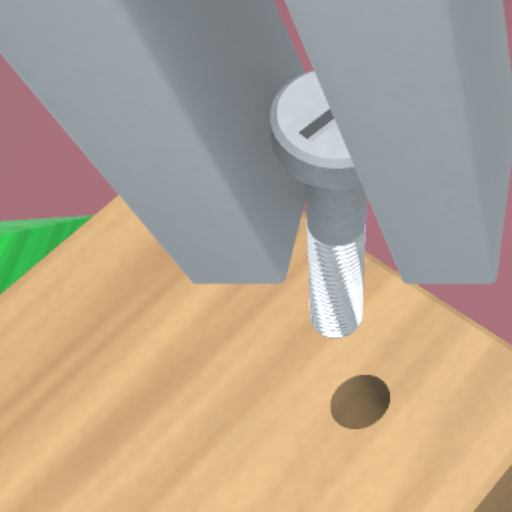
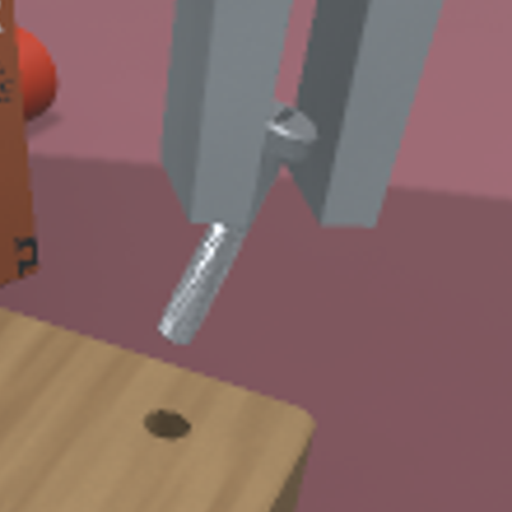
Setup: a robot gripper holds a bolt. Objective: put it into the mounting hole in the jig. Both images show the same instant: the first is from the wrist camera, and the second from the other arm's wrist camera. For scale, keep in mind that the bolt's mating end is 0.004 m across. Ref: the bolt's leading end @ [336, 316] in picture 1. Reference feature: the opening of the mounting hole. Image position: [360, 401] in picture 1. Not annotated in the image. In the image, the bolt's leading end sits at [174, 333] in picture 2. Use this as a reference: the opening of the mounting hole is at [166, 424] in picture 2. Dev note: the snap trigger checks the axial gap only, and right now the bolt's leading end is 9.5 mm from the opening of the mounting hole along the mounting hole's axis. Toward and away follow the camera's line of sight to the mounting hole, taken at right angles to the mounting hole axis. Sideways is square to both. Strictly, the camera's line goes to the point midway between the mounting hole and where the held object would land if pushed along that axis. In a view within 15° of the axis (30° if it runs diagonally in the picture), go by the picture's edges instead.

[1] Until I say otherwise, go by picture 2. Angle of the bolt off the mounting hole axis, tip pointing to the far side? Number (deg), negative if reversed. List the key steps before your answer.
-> If it were straight, the bolt would be seen about 58° from end-on
It's seen about 63° from end-on
Its back end leans 63 - 58 = 5° to the far side, so its tip points to the near side
Answer: -5

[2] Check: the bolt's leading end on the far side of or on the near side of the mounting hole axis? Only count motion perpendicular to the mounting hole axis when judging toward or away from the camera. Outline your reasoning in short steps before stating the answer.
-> Picture 2: tip at [174, 333], mounting hole at [166, 424]
Picture 1: tip at [336, 316], mounting hole at [360, 401]
Let g be the gap along the axis, d the offset away from picture 2's camera, and s the offset to the right in picture 2
s ≈ -0.9 mm
In picture 2 it looks 9.3 mm out along the axis: 0.82 g + 0.58 d = 9.3
In picture 1 it looks 1.6 mm across the axis (right is positive): 0.82 d + 0.57 s = 1.6
Solving: g = 9.5 mm, d = 2.6 mm
Answer: far side

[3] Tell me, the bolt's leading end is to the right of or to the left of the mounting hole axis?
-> left

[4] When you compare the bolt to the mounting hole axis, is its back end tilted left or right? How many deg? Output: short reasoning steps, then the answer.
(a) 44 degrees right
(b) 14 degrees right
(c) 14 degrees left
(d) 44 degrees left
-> Tip at [174, 333]
20 mm back along its center line: [255, 174]
If it were straight, that would be at [206, 165]
The difference has a component of 50.6 px right
At about 10.06 px/mm, that's 50.6 / 10.06 = 5.0 mm
Its back end leans asin(5.0 / 20) = 14° that way, so its tip points left
Answer: b

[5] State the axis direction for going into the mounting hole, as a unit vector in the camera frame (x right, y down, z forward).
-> [-0.18, 0.87, 0.46]

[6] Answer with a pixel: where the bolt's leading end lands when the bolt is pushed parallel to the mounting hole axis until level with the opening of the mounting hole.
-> [160, 408]

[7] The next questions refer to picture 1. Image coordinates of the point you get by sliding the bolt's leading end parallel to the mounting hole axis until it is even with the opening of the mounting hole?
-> [366, 371]

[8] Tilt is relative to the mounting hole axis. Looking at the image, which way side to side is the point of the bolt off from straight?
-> Left

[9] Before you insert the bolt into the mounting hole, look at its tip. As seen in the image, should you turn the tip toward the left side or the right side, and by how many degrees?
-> The right side, 12 degrees

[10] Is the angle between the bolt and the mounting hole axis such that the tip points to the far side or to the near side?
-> far side

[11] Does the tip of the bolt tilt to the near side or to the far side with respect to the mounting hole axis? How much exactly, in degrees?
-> far side, 9 degrees
